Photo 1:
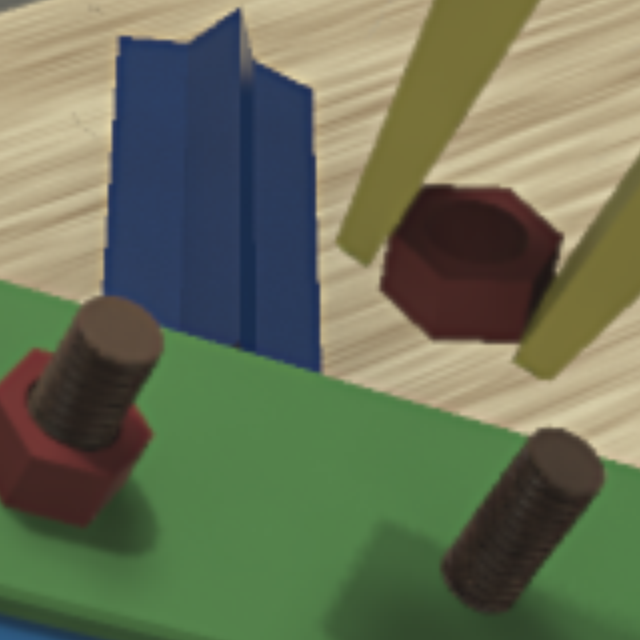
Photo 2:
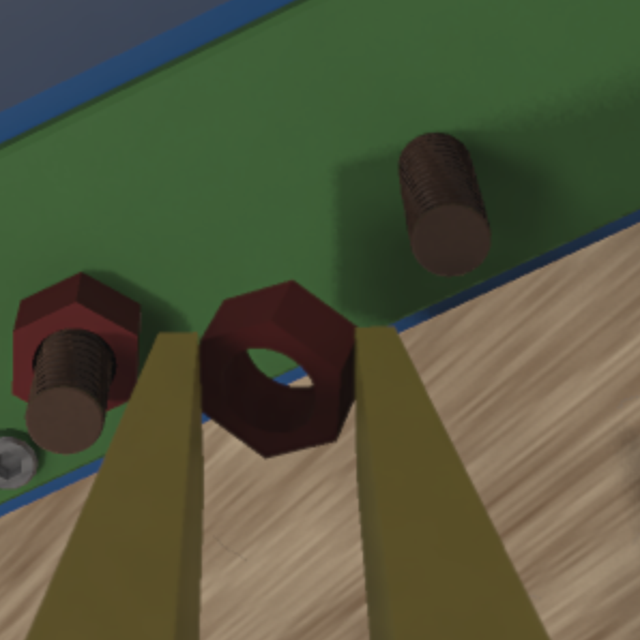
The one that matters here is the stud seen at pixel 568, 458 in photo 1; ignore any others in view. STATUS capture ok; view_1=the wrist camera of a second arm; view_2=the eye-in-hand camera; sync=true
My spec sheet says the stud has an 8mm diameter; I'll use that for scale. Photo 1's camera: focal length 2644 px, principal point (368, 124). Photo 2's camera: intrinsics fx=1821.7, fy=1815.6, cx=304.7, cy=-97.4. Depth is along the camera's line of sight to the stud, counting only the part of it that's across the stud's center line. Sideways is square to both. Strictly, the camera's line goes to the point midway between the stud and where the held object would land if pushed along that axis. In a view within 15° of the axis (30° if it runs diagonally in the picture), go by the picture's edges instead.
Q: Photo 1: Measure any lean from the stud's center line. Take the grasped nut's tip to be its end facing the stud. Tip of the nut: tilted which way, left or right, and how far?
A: 17.8° to the right
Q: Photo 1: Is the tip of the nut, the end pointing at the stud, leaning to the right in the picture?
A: Yes
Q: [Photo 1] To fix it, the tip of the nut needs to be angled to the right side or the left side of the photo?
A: It needs to be angled to the left side.
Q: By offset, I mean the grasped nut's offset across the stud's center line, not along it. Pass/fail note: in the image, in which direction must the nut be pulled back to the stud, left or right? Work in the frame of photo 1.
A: Right
